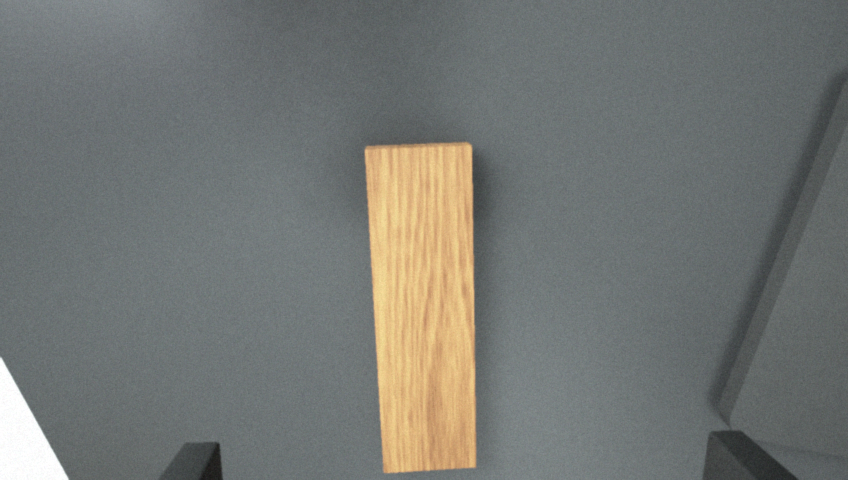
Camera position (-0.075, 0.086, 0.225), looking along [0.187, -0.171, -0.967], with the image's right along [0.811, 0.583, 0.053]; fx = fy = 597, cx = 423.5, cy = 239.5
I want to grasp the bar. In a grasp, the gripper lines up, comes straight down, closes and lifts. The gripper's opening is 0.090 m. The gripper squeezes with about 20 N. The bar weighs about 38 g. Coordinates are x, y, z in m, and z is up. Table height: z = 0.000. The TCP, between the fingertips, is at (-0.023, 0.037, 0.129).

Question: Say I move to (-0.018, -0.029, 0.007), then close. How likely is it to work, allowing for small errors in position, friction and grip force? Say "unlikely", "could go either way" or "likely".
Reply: unlikely

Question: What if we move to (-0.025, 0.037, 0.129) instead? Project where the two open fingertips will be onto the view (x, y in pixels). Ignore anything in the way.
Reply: (216, 477) and (698, 465)
